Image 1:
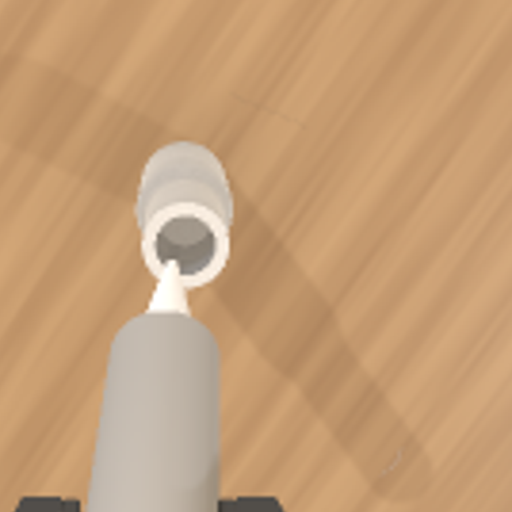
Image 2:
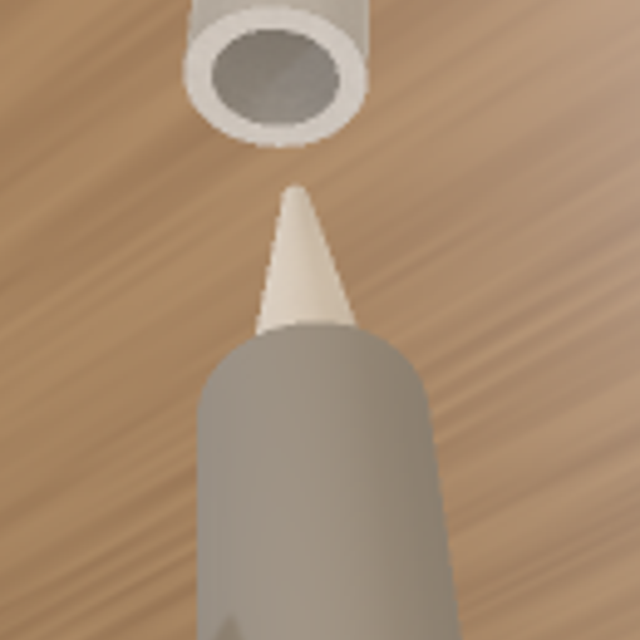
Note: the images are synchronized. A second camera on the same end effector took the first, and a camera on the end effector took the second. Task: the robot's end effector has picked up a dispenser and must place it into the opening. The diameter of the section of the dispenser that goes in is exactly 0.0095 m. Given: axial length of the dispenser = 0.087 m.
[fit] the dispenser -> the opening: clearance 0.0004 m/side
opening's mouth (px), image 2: [275, 78]
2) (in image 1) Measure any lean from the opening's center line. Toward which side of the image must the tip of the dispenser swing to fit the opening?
Left
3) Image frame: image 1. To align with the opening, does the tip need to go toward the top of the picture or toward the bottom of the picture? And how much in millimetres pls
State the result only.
up, 0.7 mm
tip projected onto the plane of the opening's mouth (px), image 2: [304, 77]
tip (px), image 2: [295, 196]
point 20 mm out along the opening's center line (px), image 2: [260, 251]
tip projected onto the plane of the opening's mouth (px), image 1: [172, 249]
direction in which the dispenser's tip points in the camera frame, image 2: [0.04, -0.58, 0.81]
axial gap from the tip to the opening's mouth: 14.1 mm
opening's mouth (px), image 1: [185, 245]
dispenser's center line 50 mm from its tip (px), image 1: [158, 436]
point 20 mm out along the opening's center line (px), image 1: [186, 267]
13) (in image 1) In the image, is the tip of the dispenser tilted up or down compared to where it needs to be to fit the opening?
up
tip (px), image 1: [172, 265]
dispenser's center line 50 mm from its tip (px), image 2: [326, 608]
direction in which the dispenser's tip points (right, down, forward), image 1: [0.05, -0.53, 0.84]
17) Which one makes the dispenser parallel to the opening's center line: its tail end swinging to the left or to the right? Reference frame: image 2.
left
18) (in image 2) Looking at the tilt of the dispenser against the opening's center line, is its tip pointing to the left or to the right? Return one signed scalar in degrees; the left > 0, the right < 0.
4
